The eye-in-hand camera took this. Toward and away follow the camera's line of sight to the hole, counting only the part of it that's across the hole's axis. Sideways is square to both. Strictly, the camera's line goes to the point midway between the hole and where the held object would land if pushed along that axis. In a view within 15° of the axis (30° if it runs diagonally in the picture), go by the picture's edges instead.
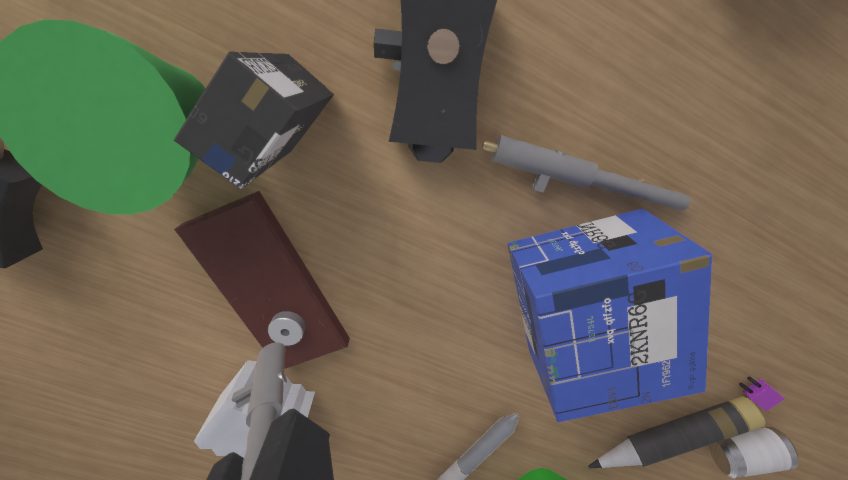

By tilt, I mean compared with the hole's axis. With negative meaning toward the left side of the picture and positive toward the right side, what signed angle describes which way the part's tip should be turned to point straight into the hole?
+8°

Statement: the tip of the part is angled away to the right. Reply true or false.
false

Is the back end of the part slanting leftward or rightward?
It slants rightward.

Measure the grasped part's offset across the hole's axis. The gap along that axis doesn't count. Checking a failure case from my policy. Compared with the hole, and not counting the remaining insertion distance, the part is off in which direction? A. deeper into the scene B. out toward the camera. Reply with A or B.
B

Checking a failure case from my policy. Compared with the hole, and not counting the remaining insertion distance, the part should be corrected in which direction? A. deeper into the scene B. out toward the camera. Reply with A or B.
A

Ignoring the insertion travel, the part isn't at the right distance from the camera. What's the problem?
It's too close to the camera.

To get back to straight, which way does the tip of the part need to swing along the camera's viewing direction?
Toward the camera
